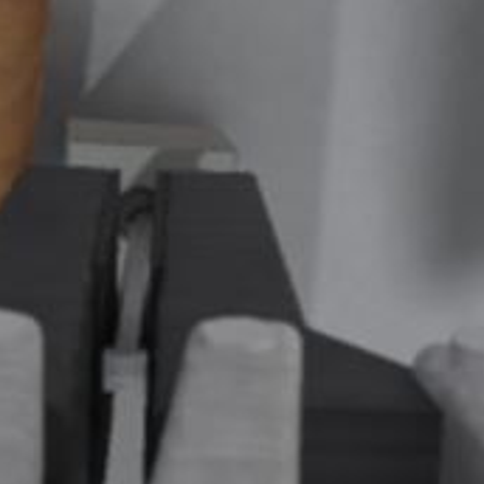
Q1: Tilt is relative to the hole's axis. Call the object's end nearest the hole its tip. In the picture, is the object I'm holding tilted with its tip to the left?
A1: No
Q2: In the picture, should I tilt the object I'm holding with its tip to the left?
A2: Yes
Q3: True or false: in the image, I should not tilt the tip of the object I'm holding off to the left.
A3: False
